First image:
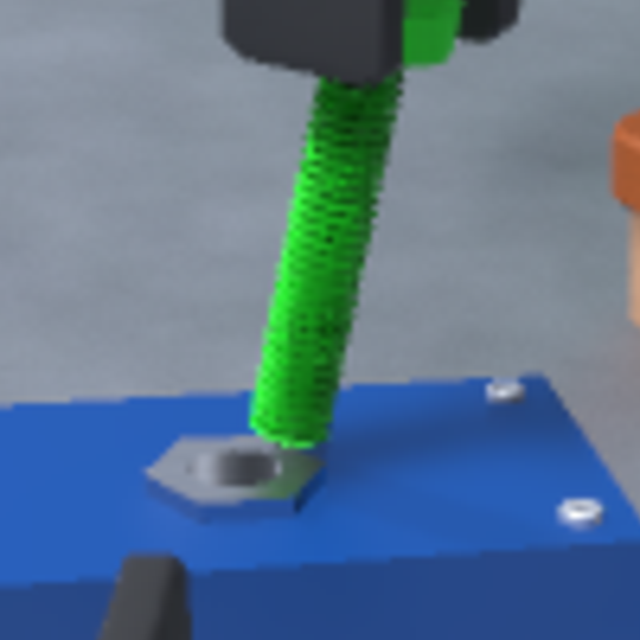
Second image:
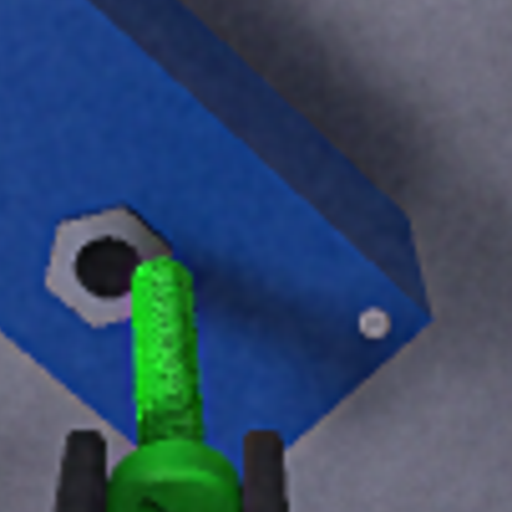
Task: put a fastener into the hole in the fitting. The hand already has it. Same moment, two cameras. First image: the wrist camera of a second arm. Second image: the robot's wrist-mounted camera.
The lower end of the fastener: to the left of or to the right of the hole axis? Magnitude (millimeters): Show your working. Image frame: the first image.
Tip at x=288, y=429, hole at x=235, y=468
Gap along the axis ≈ 1.9 mm
Pushed straight in, it lands at x=288, y=447
Its miss has a component of 53.6 px to the right
Scale that way ≈ 10.56 px/mm
Offset = 53.6 / 10.56 = 5.1 mm
Answer: Right, 5.1 mm
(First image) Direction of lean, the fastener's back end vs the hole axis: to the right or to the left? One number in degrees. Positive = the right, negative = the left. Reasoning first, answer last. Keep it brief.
Tip at x=288, y=429
30 mm back along its center line: x=348, y=139
If it were straight, that would be at x=291, y=127
The difference has a component of 56.8 px to the right
At about 10.95 px/mm, that's 56.8 / 10.95 = 5.2 mm
Its back end leans asin(5.2 / 30) = 10° that way, so its tip points to the left
Answer: 10
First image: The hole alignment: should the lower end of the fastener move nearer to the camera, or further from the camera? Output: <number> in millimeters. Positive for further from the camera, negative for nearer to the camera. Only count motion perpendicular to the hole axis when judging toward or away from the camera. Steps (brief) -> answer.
The first image: tip at x=288, y=429, hole at x=235, y=468
The second image: tip at x=162, y=282, hole at x=108, y=268
Let g be the gap along the axis, d the offset away from the first image's camera, and s the offset to the right in the first image
s ≈ 5.1 mm
In the first image it looks 3.7 mm out along the axis: 0.92 g + 0.4 d = 3.7
In the second image it looks 0.9 mm out along the axis: 0.42 g - 0.64 d + 0.65 s = 0.9
Solving: g = 1.9 mm, d = 5.0 mm
Answer: -5.0
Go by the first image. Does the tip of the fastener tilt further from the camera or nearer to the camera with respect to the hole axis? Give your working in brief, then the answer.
If it were straight, the fastener would be seen about 67° from end-on
It's seen about 64° from end-on
Its back end leans 67 - 64 = 3° nearer to the camera, so its tip points further from the camera
Answer: Further
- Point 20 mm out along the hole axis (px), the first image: x=235, y=267
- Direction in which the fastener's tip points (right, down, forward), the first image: [-0.21, 0.89, 0.41]
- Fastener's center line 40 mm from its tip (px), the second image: x=173, y=492
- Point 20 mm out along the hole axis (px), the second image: x=99, y=338
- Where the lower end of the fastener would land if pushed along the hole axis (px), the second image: x=162, y=276
